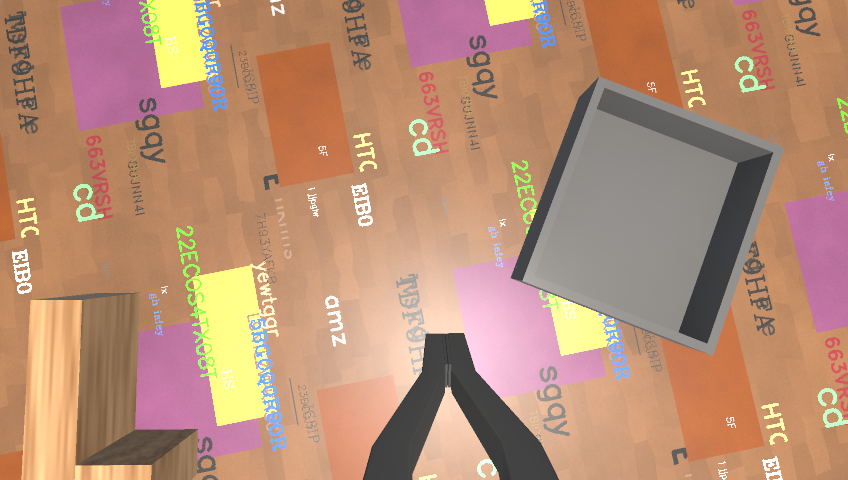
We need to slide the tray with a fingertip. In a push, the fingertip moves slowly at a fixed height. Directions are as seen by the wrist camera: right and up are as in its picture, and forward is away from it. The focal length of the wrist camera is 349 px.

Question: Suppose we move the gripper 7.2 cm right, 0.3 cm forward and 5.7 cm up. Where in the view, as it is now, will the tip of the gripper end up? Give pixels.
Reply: [594, 224]

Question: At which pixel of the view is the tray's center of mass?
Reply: [635, 217]

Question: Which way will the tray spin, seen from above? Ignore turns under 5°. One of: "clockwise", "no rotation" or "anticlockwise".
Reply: clockwise

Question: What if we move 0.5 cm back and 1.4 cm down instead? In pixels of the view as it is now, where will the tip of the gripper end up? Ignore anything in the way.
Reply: [445, 378]
